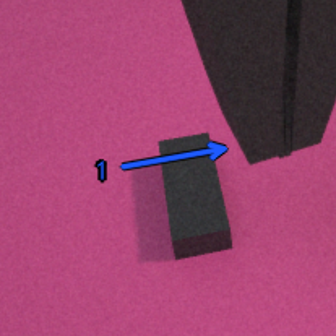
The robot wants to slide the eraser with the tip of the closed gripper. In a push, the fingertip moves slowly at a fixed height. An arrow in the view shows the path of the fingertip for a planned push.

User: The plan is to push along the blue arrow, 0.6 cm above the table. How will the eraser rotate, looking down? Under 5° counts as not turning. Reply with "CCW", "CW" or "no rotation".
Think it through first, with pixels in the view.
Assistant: The push goes from (123, 166) to (224, 148).
In the view, it goes mostly right.
The center of mass is at (193, 191).
The push's line passes above the center of mass.
Pushing right, above the center of mass, turns it clockwise.
Answer: CW
